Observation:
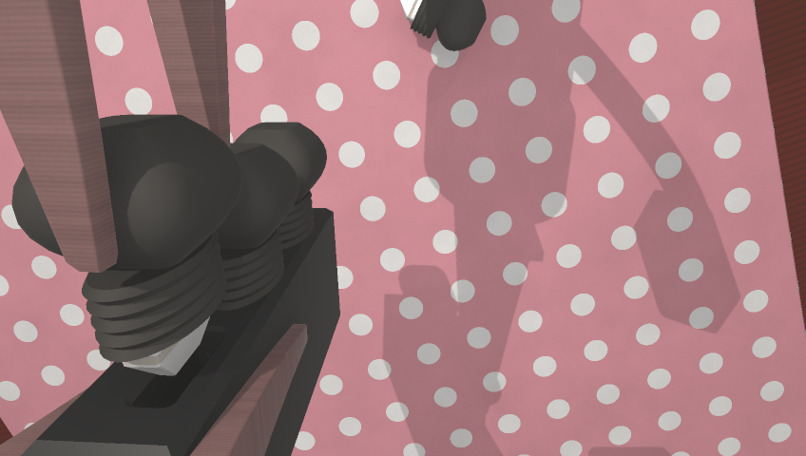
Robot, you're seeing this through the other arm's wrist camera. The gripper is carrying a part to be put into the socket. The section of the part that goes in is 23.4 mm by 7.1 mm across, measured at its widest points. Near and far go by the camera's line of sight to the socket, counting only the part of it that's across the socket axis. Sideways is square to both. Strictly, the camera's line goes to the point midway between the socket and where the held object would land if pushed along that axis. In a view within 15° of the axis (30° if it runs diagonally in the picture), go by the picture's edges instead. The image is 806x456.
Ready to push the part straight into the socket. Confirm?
Yes. It's lined up and straight, so slide it straight in.

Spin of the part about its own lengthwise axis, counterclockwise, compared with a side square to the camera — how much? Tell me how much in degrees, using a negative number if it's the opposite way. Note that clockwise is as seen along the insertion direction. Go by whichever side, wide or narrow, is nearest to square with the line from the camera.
-34.0

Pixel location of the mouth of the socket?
[182, 361]

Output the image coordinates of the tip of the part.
[181, 358]

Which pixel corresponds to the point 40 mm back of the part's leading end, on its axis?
[137, 167]

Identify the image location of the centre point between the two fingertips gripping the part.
[167, 226]

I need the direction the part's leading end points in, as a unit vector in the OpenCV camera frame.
[0.01, 0.93, 0.37]

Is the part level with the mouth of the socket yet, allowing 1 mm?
Yes

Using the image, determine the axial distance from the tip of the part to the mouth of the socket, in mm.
1 mm

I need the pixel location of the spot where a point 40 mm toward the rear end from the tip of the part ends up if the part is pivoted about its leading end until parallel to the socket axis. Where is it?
[138, 167]

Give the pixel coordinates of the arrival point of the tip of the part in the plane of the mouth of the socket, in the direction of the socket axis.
[181, 360]
